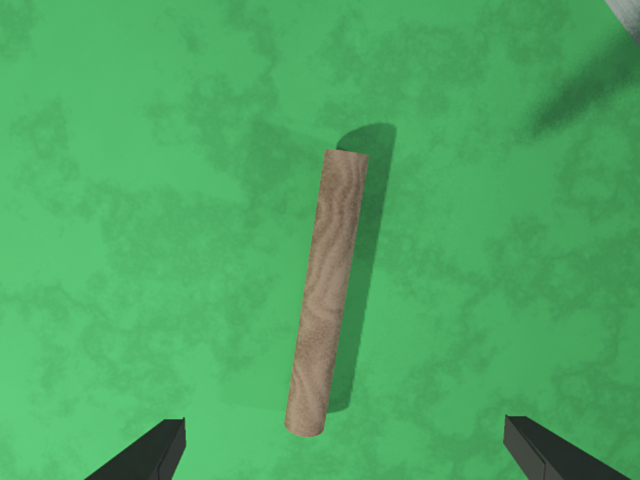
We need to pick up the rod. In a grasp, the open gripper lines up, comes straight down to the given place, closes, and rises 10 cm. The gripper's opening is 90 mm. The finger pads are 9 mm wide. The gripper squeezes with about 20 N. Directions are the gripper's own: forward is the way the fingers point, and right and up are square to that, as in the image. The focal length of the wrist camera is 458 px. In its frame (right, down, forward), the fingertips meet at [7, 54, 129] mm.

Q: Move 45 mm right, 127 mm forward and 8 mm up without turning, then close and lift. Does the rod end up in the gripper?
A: No.
